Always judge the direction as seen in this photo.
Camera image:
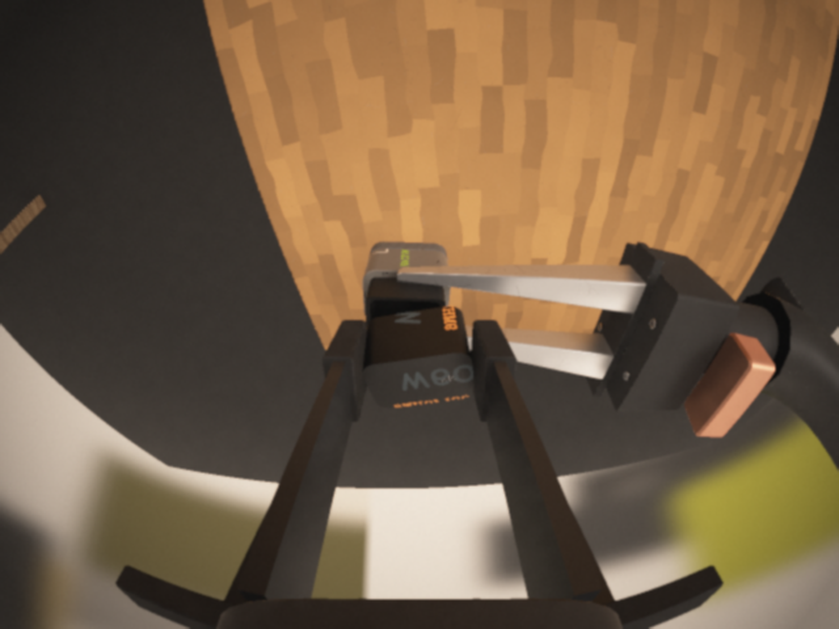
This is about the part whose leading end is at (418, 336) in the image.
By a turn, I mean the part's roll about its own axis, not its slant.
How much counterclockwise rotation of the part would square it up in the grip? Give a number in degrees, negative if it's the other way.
-10.1
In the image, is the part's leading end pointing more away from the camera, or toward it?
Away
